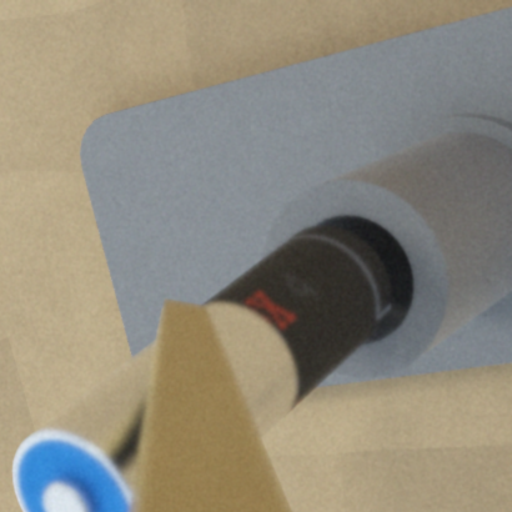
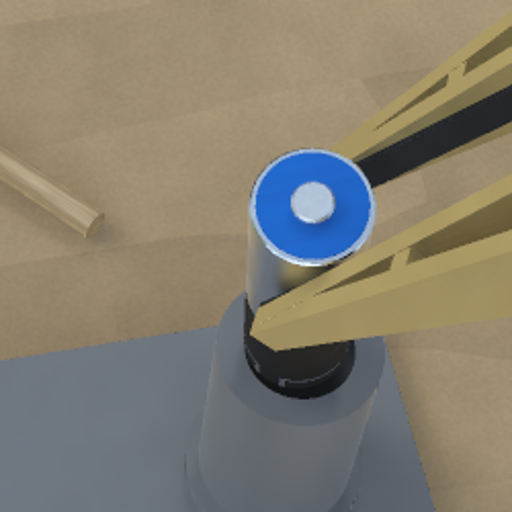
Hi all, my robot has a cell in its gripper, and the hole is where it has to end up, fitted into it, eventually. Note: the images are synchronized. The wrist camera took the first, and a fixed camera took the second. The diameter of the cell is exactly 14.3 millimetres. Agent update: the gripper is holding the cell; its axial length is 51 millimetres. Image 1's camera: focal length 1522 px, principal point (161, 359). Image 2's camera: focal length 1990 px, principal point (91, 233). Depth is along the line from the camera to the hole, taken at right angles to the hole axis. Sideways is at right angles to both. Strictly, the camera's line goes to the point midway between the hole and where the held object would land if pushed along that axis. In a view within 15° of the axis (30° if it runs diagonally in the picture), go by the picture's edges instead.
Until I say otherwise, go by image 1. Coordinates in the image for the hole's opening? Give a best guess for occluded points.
(351, 280)
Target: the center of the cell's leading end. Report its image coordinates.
(336, 282)
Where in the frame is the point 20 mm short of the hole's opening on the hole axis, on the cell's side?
(271, 324)
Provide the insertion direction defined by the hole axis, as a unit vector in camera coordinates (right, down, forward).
[0.52, -0.27, 0.81]
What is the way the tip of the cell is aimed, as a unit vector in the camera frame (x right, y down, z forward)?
[0.56, -0.43, 0.71]
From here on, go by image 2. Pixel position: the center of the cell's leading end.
(296, 338)
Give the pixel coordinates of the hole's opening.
(300, 349)
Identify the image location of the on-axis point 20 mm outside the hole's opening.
(316, 277)
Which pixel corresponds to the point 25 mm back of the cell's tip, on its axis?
(303, 278)
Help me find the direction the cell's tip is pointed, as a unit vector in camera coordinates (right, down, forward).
[0.06, 0.35, 0.94]
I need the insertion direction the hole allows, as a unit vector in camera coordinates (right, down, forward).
[-0.02, 0.51, 0.86]
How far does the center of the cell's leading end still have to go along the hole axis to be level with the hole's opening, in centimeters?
0.3 cm
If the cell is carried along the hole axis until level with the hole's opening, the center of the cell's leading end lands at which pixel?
(294, 347)
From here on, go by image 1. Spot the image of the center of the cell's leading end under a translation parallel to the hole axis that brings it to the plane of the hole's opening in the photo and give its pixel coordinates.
(345, 277)
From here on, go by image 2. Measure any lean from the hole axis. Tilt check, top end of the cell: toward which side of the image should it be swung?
Right
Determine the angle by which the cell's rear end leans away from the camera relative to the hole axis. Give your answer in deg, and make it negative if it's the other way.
-11
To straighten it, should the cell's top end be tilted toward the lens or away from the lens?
Away from the lens, 11 degrees.
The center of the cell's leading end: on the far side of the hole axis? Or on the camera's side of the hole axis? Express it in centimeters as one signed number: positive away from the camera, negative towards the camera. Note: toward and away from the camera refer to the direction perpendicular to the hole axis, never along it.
0.0
